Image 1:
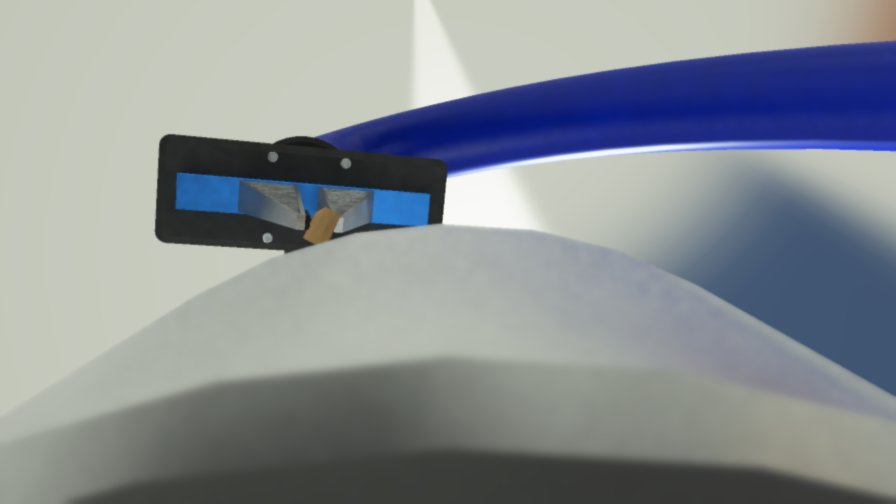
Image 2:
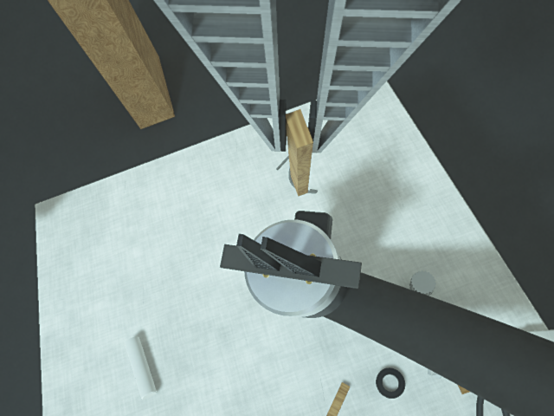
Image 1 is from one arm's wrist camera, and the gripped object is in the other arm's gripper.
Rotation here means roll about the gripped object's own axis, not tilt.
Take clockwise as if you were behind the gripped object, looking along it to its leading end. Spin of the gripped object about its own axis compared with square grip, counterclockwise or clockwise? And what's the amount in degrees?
22 degrees counterclockwise
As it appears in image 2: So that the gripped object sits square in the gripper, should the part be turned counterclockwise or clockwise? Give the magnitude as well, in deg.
22 degrees clockwise
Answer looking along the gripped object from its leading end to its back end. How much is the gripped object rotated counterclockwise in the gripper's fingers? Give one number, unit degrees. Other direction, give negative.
-22
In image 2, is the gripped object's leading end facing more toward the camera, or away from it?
Away
